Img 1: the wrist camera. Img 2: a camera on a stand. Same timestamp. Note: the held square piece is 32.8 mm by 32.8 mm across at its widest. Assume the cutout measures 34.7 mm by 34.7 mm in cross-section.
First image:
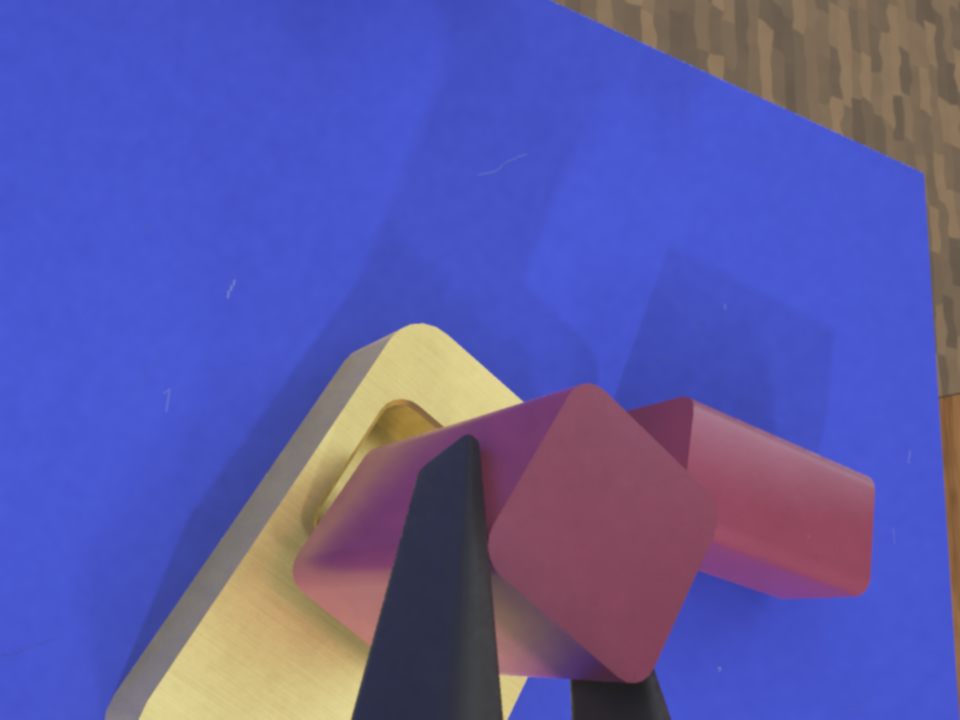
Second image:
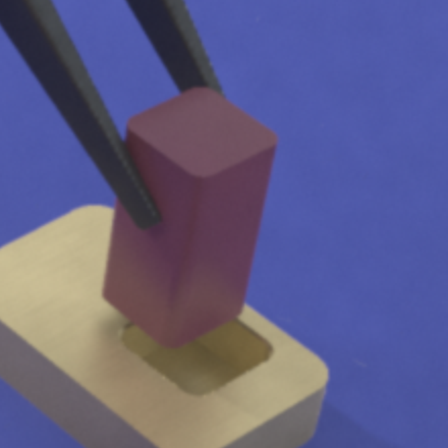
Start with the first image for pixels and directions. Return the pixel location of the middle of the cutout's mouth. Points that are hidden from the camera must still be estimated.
x=417, y=510

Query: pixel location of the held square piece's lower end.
x=395, y=556

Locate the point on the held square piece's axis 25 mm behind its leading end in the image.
x=463, y=548

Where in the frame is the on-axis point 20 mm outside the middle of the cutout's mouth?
x=470, y=500

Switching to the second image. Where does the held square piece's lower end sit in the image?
x=171, y=301

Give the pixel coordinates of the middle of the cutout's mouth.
x=195, y=342

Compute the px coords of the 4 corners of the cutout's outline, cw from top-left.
x=113, y=334, x=194, y=289, x=278, y=351, x=196, y=399

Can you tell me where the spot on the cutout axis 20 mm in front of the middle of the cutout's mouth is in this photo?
x=205, y=293

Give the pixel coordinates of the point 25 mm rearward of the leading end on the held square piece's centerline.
x=183, y=238

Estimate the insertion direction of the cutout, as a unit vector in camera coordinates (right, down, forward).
[0.01, 0.76, 0.65]

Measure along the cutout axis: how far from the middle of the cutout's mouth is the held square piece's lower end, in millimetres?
6.4 mm

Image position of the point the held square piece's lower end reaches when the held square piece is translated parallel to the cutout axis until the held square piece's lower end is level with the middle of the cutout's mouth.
x=169, y=317

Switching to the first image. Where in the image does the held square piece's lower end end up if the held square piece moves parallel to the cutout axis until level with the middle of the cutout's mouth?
x=379, y=558

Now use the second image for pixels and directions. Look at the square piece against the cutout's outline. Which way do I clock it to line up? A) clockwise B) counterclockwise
B

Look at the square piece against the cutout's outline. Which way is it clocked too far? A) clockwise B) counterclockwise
A

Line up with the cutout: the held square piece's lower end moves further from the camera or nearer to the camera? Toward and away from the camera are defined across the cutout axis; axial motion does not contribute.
nearer

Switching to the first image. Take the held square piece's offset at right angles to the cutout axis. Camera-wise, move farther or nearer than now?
Farther
